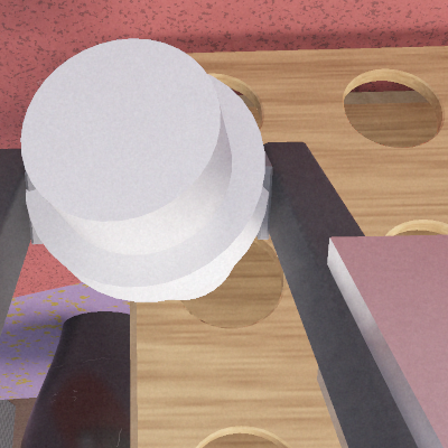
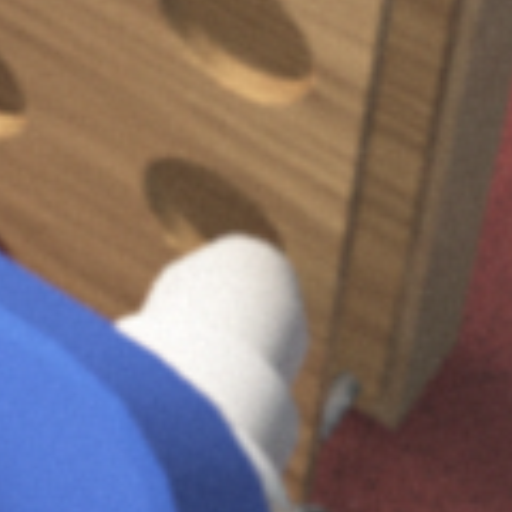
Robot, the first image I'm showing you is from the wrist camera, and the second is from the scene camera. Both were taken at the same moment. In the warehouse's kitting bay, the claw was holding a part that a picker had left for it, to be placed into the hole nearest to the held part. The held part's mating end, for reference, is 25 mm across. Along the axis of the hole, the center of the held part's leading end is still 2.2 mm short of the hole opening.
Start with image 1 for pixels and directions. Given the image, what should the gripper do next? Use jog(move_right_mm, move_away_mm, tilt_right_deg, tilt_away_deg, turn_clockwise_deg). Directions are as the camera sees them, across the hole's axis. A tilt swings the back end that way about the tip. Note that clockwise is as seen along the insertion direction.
jog(9.5, -1.2, 10, 10, 0)
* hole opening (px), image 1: (228,274)
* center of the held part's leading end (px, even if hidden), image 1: (190,259)
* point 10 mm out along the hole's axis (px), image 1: (231,255)
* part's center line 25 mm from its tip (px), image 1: (170,223)
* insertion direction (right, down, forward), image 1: [0.03, 0.52, 0.85]
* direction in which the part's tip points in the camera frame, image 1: [0.23, 0.39, 0.89]
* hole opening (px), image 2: (212,223)
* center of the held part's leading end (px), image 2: (252,273)
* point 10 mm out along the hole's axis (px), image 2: (177,267)
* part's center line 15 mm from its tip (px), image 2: (220,342)
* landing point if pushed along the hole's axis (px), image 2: (260,263)
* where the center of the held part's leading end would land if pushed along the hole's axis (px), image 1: (189,263)
